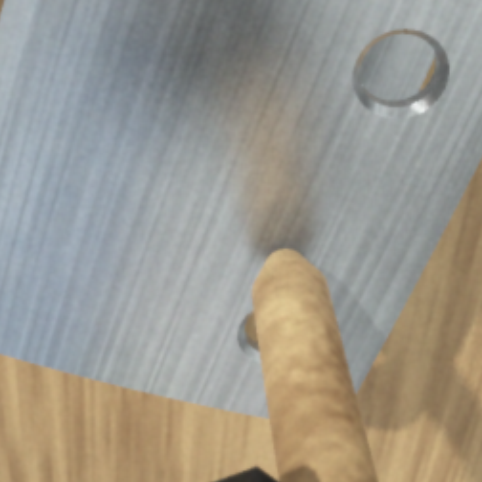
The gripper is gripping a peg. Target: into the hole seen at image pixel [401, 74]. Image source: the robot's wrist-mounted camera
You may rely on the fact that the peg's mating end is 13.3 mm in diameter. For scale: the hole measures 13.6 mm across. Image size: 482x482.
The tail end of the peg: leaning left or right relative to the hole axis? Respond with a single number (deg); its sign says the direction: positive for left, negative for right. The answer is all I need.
-1
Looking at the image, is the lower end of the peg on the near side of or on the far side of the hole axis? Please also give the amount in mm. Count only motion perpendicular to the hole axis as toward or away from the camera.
far side, 30 mm
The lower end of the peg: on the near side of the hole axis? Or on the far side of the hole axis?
far side
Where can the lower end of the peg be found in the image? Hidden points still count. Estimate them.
(284, 264)
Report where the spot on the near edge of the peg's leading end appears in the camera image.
(279, 249)
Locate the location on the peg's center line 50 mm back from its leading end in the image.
(326, 475)
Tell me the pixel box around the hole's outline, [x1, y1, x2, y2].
[361, 37, 441, 111]
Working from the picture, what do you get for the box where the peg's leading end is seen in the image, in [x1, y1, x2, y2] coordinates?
[265, 249, 304, 279]
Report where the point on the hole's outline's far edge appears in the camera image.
(409, 109)
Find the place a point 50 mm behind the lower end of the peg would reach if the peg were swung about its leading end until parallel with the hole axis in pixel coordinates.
(318, 472)
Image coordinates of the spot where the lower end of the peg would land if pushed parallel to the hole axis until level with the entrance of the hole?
(284, 260)
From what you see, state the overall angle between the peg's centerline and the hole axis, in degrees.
1°
